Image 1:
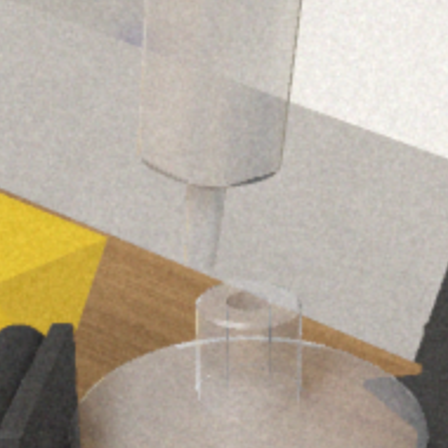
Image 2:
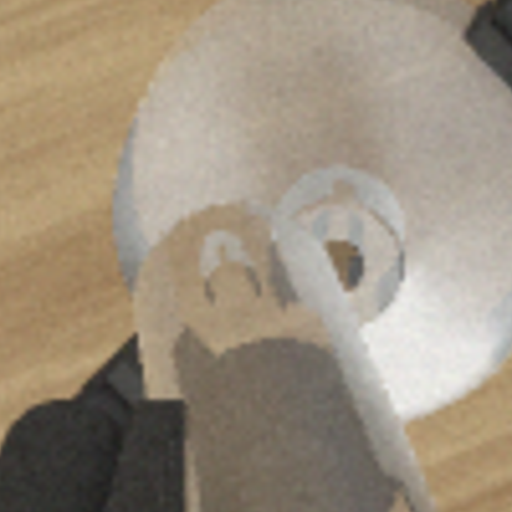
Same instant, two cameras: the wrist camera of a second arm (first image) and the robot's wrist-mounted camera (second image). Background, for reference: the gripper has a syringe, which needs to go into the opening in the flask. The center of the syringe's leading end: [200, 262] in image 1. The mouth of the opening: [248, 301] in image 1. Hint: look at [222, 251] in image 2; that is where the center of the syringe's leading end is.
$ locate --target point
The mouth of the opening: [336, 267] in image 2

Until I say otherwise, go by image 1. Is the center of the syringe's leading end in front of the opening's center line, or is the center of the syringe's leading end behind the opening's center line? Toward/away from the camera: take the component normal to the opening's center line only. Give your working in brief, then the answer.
Image 1: leading end at [200, 262], opening at [248, 301]
Image 2: leading end at [222, 251], opening at [336, 267]
Let g be the gap along the axis, d the offset away from image 1's camera, and s the offset to the right in image 1
s ≈ -4.8 mm
In image 1 it looks 4.0 mm out along the axis: 0.9 g + 0.44 d + 0.01 s = 4.0
In image 2 it looks -0.7 mm out along the axis: 0.29 g - 0.63 d - 0.73 s = -0.7
Solving: g = 1.0 mm, d = 7.1 mm
Answer: Behind
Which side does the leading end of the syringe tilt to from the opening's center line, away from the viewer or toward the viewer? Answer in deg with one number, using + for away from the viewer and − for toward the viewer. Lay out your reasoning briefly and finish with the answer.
If it were straight, the syringe would be seen about 66° from end-on
It's seen about 60° from end-on
Its tail end leans 66 - 60 = 6° toward the viewer, so its leading end points away from the viewer
Answer: 6
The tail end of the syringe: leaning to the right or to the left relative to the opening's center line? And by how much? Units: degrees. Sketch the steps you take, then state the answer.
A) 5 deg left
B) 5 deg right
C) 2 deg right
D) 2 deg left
Leading end at [200, 262]
20 mm back along its center line: [216, 79]
If it were straight, that would be at [196, 72]
The difference has a component of 20.2 px to the right
At about 10.48 px/mm, that's 20.2 / 10.48 = 1.9 mm
Its tail end leans asin(1.9 / 20) = 5° that way, so its leading end points to the left
Answer: B
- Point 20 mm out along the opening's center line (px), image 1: [248, 102]
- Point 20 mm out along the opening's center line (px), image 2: [330, 352]
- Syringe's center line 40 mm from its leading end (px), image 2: [277, 444]
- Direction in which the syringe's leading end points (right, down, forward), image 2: [-0.15, -0.29, 0.94]
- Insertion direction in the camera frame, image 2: [0.00, -0.29, 0.96]
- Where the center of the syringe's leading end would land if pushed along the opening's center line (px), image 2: [223, 247]
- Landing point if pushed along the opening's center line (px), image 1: [200, 271]
